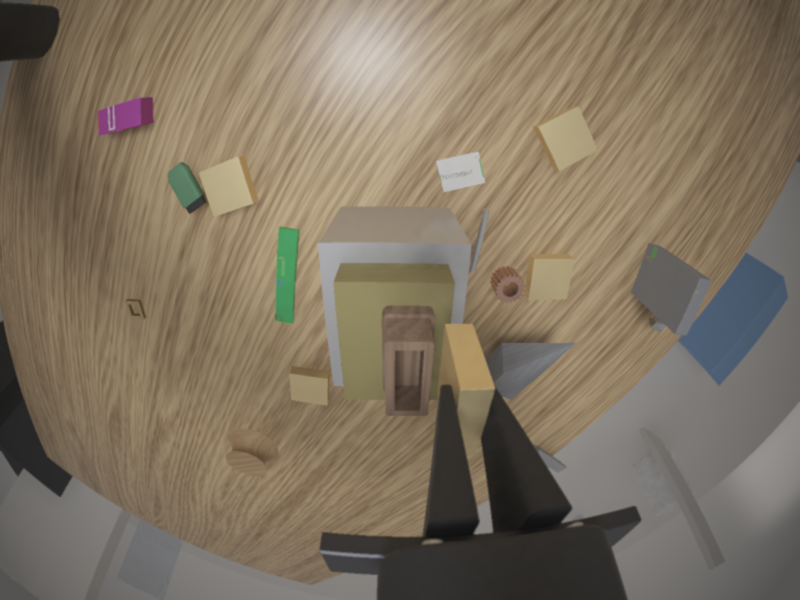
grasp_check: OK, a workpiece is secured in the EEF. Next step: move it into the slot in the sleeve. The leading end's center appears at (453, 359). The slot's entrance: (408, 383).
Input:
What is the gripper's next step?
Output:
Move the workpiece 21.7 mm to the left and 13.6 mm further from the camera. Then slide it straight in.

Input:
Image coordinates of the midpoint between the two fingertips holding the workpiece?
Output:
(464, 399)

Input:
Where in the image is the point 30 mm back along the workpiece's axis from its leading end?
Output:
(465, 410)

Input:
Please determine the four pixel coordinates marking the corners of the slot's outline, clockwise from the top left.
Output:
(394, 350), (424, 350), (419, 410), (394, 410)

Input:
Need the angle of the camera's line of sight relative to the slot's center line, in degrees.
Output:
43 deg

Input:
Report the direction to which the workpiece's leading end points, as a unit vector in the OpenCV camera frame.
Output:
[-0.02, -0.49, 0.87]

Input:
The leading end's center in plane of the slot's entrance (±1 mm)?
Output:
no

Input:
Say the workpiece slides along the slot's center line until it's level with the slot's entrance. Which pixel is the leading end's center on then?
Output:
(452, 354)

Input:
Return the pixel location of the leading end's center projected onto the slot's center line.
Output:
(408, 387)

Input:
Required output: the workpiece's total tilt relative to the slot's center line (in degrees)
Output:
1 deg
